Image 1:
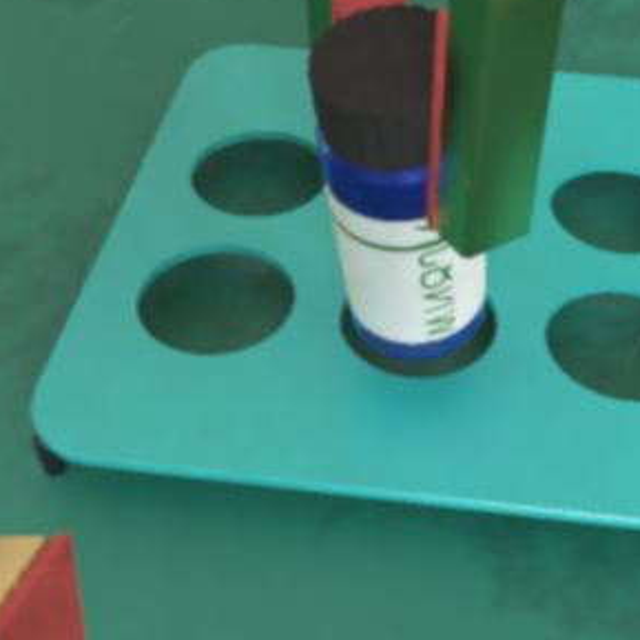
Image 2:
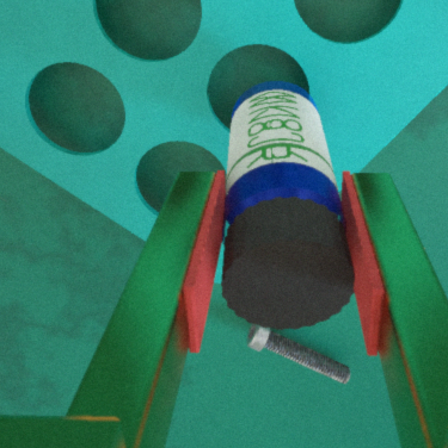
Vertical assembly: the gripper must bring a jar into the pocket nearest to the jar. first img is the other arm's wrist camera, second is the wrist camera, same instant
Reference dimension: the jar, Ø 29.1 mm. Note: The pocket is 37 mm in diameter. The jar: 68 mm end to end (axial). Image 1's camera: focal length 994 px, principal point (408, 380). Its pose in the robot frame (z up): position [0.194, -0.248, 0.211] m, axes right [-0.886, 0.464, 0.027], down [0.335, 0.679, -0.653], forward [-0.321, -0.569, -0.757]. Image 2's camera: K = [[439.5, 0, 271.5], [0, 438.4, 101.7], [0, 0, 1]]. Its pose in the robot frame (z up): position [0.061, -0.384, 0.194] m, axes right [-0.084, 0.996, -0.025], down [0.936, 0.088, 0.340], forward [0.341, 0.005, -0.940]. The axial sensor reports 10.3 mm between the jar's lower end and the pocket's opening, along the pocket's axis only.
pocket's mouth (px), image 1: (418, 318)
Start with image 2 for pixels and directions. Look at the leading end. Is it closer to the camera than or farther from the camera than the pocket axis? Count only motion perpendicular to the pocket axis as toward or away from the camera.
farther
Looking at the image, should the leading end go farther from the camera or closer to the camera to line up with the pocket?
closer
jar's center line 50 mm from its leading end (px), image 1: (400, 140)
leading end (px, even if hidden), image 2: (275, 116)
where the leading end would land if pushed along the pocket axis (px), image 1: (417, 342)
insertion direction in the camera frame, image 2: [0.03, -0.34, 0.94]
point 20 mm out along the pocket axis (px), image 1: (421, 253)
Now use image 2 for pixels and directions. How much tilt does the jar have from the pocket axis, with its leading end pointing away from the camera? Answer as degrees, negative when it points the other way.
-9
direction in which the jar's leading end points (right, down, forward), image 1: [0.08, 0.54, 0.84]
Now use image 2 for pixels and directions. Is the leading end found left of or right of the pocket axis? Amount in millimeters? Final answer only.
right, 6.7 mm
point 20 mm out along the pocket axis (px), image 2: (254, 115)
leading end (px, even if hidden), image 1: (419, 310)
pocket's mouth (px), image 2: (258, 94)
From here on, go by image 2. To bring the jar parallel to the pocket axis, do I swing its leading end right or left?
right
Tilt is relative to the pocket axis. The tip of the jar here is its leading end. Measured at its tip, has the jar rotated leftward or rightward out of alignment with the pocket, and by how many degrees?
Leftward, 4°
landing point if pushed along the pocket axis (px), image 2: (275, 106)
